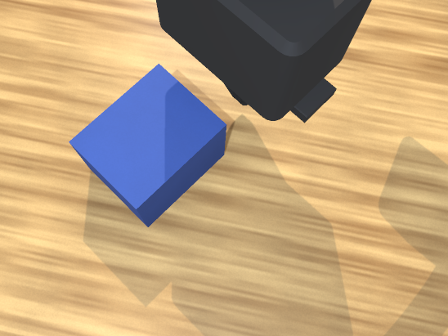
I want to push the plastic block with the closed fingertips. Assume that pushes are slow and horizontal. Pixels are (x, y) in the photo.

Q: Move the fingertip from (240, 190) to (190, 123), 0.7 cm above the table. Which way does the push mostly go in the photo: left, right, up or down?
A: up

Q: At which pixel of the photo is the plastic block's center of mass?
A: (153, 148)

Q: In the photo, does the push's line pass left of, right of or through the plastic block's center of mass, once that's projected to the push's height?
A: Right of it

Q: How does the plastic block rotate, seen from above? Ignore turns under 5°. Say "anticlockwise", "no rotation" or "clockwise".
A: anticlockwise
